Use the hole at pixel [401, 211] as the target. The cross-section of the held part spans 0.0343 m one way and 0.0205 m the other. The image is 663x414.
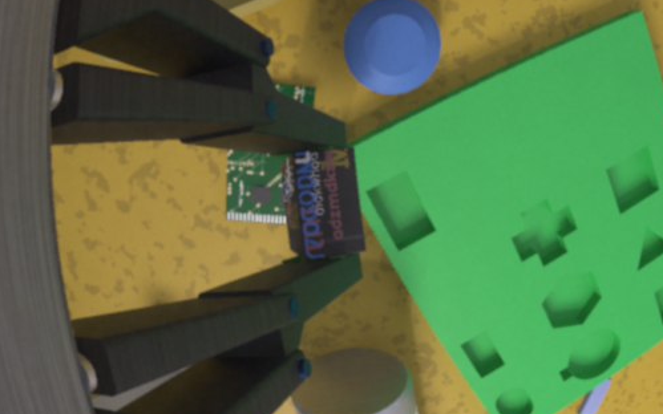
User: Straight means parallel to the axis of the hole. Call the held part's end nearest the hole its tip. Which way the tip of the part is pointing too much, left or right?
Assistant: It points too much to the left.
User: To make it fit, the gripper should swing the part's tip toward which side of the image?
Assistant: Right
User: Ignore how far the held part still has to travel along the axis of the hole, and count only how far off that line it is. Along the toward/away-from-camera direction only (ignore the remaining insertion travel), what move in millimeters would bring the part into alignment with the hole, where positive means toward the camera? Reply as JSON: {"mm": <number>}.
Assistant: {"mm": -26.0}
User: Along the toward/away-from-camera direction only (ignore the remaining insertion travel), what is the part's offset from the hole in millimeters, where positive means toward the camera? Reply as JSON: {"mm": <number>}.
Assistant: {"mm": 26.0}
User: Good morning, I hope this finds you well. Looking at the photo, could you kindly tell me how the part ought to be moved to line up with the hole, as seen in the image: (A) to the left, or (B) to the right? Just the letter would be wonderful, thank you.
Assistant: B
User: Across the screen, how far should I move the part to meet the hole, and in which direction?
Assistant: 39.1 mm to the right
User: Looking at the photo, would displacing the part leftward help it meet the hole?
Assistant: No
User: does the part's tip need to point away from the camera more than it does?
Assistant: no
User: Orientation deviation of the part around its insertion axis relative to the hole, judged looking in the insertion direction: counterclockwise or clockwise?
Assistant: clockwise
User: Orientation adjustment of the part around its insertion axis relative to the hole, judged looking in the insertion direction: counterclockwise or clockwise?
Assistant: counterclockwise
